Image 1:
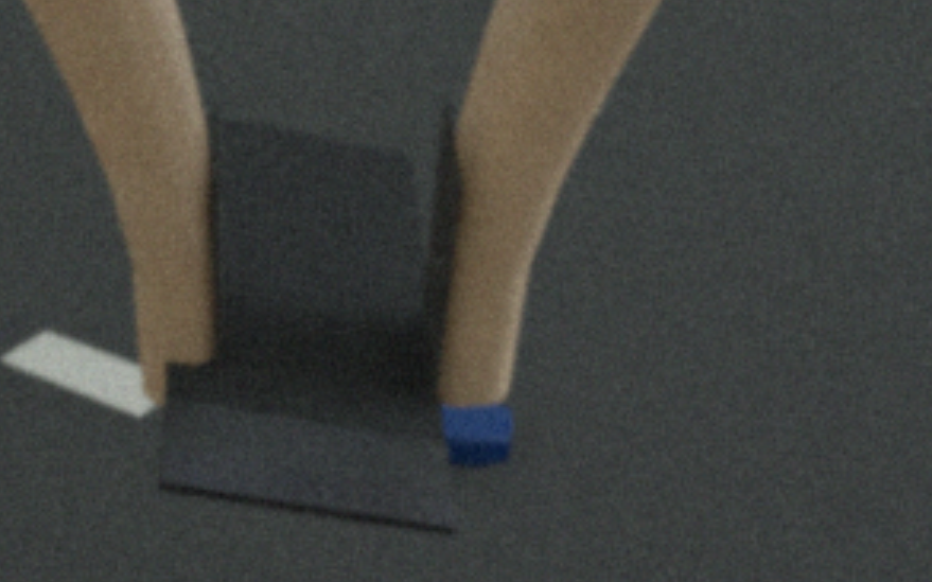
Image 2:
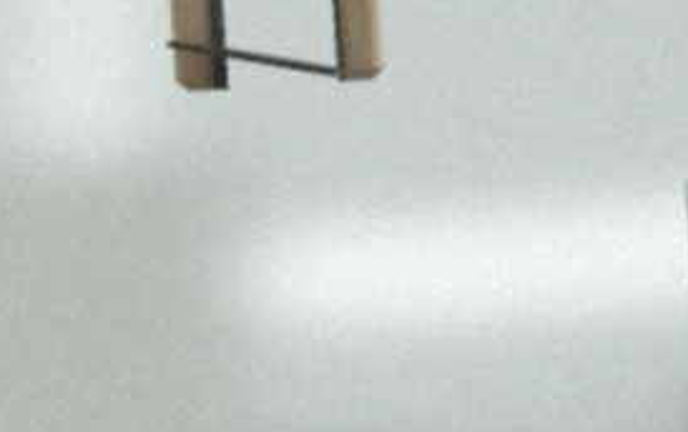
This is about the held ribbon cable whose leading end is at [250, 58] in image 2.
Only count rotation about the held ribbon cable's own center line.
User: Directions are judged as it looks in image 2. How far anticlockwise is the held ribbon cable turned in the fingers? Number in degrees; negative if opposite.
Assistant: -14

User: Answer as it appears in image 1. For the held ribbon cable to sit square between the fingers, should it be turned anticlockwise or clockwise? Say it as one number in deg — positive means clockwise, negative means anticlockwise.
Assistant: -14

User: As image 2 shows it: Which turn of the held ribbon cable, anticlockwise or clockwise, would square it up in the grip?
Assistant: anticlockwise
